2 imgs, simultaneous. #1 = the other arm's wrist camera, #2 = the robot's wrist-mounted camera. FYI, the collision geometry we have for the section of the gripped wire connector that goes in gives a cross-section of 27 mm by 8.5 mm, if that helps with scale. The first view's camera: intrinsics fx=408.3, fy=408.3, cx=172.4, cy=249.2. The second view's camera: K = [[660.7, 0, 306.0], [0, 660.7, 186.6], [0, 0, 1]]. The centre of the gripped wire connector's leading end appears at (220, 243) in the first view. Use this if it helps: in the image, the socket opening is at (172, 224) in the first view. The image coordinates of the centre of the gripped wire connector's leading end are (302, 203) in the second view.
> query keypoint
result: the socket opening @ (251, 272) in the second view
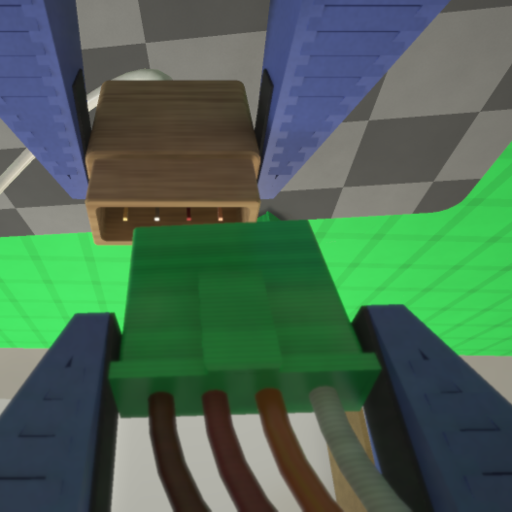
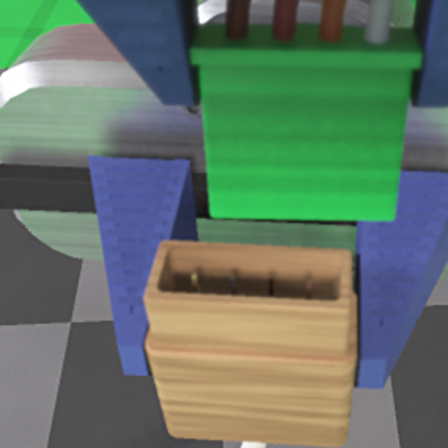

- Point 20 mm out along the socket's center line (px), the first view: (172, 319)
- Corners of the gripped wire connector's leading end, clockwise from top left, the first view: (133, 226), (309, 218), (301, 258), (139, 265)
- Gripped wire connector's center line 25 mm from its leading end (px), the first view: (239, 386)
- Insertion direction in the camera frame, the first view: [0.00, -0.77, 0.64]
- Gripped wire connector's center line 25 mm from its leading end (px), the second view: (306, 46)
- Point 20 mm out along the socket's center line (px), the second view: (244, 175)
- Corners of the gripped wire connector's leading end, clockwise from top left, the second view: (216, 186), (389, 189), (395, 222), (209, 218)
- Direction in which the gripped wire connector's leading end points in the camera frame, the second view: [-0.02, 0.83, 0.56]
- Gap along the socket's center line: 0.010 m
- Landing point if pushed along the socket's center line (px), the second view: (302, 247)
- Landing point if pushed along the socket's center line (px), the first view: (216, 201)
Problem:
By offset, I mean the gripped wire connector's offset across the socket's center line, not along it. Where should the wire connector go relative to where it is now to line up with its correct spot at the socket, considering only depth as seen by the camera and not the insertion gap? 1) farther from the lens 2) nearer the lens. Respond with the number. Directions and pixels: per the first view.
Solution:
1
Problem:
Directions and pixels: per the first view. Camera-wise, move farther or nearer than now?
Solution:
Farther
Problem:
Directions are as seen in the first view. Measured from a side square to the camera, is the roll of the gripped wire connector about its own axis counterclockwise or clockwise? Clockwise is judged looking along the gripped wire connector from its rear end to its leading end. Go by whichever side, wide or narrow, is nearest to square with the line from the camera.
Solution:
Clockwise
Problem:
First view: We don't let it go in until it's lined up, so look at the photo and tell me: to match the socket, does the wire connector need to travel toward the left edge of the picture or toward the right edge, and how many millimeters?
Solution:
Toward the left edge, 8 mm
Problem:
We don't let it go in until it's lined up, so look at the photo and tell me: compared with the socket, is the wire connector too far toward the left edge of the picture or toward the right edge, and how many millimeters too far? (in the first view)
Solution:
Toward the right edge, 8 mm
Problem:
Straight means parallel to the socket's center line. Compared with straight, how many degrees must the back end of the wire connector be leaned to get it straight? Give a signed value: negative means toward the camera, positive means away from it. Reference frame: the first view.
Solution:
+8°
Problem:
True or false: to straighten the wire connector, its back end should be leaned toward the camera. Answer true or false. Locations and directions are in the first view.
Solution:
false
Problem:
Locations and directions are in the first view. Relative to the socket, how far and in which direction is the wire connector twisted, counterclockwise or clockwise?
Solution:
It's twisted 3° counterclockwise.
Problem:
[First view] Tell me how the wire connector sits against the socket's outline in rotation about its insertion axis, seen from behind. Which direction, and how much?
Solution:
Counterclockwise, 3 degrees
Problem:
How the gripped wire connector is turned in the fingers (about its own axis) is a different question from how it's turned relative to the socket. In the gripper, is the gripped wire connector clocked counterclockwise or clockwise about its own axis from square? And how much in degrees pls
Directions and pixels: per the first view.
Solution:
0°
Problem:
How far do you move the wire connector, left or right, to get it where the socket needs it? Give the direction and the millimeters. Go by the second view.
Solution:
8 mm left
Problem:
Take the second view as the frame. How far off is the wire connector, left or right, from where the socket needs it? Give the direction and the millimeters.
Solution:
8 mm right
